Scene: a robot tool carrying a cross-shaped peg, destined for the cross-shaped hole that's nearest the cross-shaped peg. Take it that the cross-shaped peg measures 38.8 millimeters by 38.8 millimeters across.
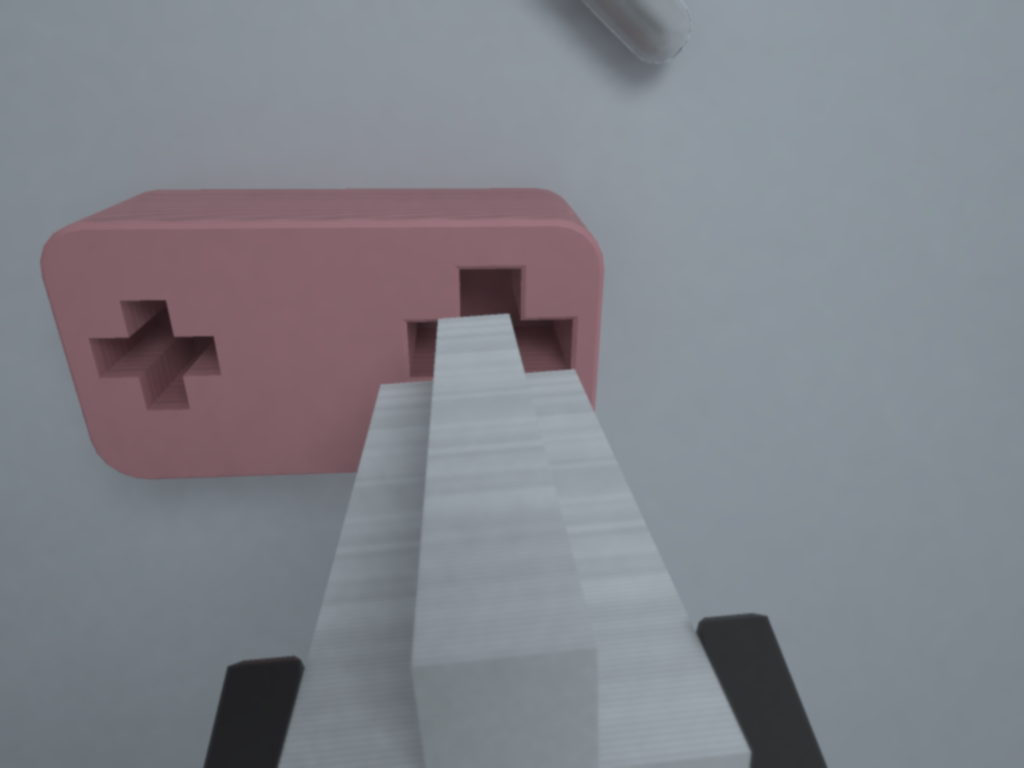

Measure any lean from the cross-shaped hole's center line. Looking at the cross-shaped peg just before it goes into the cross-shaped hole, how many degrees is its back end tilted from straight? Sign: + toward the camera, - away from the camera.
+3.5°

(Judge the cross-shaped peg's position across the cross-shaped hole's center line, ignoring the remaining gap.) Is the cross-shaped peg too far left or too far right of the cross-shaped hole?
left

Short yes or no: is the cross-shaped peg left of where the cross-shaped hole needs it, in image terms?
Yes

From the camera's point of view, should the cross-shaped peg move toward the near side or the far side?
Toward the near side.

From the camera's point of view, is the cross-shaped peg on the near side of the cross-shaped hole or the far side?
The far side.

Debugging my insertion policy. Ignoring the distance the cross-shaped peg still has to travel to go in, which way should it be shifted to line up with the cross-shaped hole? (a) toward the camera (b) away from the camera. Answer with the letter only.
a

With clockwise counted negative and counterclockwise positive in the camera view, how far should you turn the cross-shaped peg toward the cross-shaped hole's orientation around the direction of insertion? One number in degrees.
-3.3°

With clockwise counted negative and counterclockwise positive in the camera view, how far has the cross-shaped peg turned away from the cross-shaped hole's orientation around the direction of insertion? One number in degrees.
+3.3°
